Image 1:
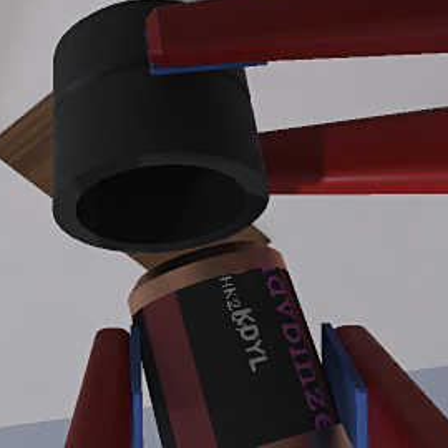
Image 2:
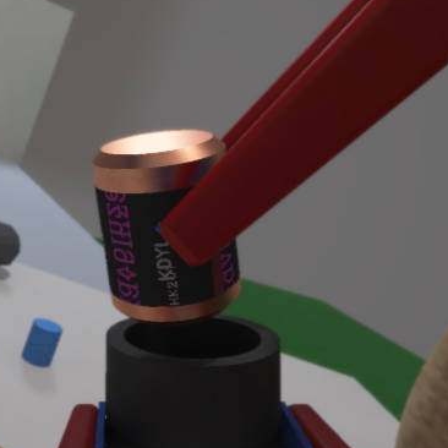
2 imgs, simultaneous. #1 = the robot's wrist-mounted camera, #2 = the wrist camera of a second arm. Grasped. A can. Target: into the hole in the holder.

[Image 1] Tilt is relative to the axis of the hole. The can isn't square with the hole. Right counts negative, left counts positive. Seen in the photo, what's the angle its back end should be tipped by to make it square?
10°

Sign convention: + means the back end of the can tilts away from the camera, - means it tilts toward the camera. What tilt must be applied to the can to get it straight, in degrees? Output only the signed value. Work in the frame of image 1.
-9

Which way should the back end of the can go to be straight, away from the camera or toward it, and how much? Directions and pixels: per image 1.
Toward the camera, 9 degrees.

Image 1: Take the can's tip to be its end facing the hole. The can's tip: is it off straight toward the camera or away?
Toward, by 9°.

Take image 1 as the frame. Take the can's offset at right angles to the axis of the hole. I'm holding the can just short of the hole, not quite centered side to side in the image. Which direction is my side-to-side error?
Rightward.

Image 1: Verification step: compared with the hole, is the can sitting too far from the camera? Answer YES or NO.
YES

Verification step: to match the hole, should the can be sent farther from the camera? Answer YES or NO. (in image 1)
NO

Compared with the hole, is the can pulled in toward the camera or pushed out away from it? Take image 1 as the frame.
Pushed out
